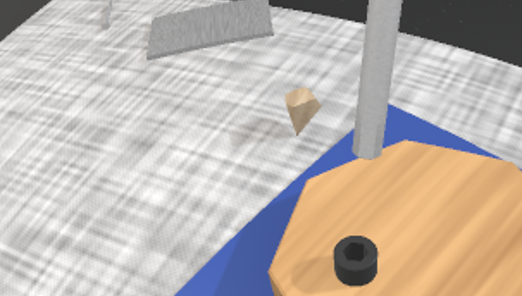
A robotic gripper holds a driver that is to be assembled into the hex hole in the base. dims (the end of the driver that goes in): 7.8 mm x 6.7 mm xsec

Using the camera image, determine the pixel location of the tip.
(366, 155)

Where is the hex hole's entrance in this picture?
(355, 251)

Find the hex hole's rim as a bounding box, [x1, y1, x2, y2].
[343, 242, 367, 261]

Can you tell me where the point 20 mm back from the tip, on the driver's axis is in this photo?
(375, 83)

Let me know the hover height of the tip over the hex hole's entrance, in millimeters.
37

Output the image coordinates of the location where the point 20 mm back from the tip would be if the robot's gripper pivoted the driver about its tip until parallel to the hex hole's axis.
(366, 96)

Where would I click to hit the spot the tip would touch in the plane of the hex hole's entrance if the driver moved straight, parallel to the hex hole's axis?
(366, 240)

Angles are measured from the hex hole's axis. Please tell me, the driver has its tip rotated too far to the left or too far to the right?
Too far to the left.

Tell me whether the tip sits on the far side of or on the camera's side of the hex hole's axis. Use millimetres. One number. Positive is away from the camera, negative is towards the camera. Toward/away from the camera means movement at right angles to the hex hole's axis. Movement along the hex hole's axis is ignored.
5

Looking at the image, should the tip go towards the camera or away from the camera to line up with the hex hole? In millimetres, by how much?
5 mm towards

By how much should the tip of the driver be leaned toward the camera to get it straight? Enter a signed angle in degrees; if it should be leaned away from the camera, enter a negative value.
-21.4°

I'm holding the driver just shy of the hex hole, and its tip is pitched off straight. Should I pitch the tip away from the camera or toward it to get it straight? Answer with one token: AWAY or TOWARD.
AWAY

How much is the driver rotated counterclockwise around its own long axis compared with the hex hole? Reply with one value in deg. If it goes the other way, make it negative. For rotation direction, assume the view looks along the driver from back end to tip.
0.5
